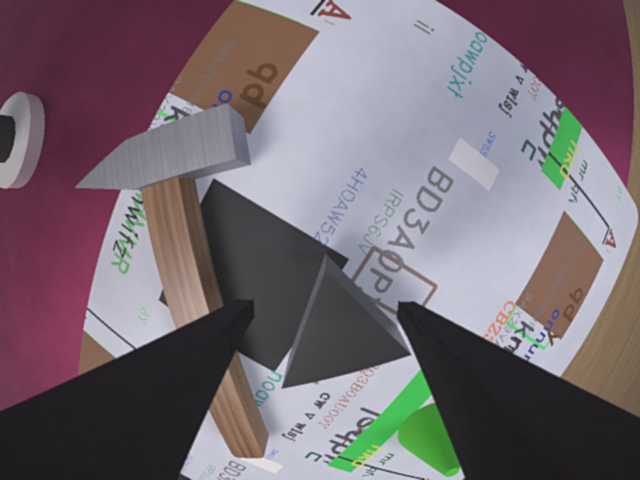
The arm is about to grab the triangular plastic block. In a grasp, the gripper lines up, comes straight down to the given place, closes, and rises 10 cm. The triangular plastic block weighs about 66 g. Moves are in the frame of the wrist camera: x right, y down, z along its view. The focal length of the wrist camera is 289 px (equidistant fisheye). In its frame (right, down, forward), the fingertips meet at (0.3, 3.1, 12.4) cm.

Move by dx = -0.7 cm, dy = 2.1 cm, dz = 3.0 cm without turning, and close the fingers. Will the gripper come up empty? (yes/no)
yes

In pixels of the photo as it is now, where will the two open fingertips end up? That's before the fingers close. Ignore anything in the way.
(255, 330) and (369, 333)

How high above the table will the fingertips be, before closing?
1.7 cm
